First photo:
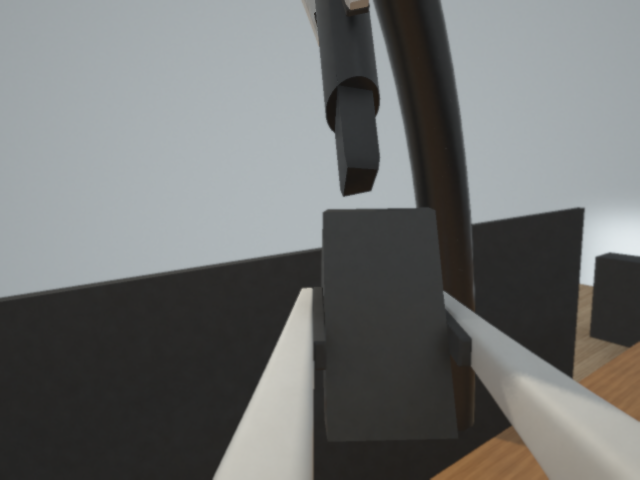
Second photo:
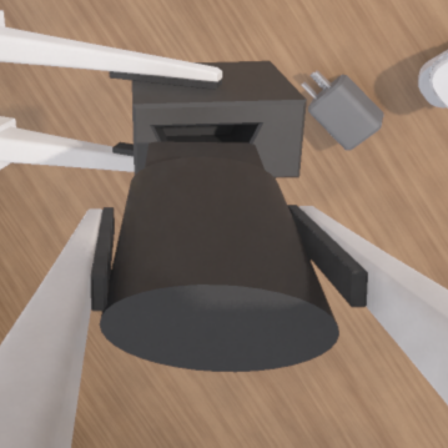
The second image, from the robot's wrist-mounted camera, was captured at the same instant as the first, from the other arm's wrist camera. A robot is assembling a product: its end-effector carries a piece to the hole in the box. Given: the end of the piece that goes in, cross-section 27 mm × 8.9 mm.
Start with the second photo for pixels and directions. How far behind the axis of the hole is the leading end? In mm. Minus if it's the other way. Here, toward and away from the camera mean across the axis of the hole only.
-2.8
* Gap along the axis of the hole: 13.5 mm
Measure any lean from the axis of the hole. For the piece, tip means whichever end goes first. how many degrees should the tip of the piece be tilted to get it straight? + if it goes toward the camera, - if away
+5°
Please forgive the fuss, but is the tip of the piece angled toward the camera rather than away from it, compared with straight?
No
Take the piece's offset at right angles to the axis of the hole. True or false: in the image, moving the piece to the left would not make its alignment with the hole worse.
False
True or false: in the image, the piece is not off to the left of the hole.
False
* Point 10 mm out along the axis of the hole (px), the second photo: (211, 157)
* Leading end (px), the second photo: (200, 156)
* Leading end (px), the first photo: (359, 182)
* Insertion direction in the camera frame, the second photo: [0.00, -0.37, 0.93]
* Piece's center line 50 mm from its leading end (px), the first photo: (342, 15)
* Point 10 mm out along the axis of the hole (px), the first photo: (366, 199)
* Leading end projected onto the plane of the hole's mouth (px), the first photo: (362, 231)
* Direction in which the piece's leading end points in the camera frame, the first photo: [0.08, 0.97, -0.22]
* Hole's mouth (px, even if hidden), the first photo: (368, 235)
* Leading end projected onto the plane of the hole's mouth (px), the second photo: (195, 137)
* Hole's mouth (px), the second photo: (206, 143)
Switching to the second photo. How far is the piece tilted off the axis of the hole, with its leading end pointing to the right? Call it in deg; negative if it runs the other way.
4
